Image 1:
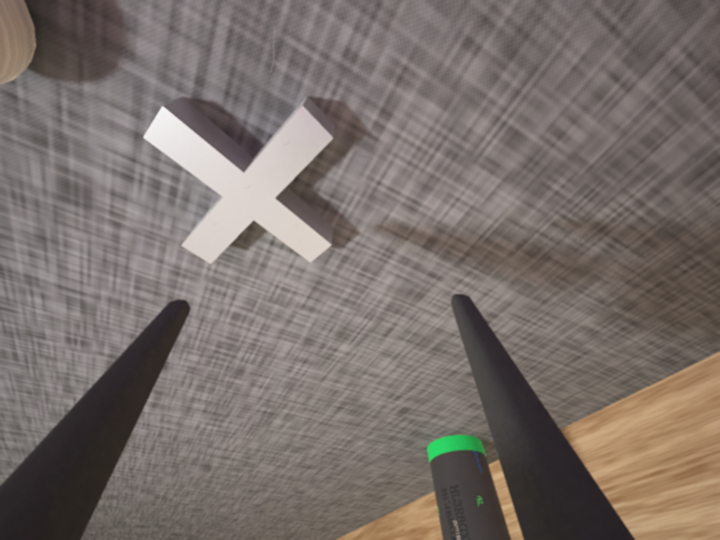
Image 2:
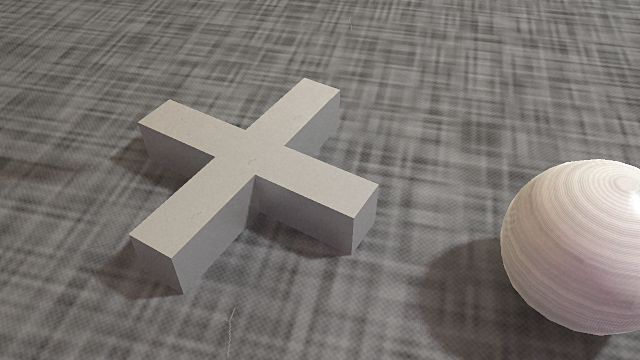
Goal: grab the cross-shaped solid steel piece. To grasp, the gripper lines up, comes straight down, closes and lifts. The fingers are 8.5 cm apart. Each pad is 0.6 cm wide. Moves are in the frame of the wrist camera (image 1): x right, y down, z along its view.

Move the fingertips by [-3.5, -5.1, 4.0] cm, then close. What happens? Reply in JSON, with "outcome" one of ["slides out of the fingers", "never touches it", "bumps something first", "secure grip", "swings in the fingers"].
{"outcome": "secure grip"}

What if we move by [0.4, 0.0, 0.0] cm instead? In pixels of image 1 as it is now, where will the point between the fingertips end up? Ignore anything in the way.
[331, 302]

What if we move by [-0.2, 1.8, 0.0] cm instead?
[316, 358]

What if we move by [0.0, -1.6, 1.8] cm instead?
[326, 256]

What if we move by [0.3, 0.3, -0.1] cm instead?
[328, 312]

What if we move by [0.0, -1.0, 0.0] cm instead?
[321, 270]

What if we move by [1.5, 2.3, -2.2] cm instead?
[368, 400]

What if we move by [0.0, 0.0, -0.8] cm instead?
[317, 304]

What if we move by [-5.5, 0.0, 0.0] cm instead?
[152, 302]
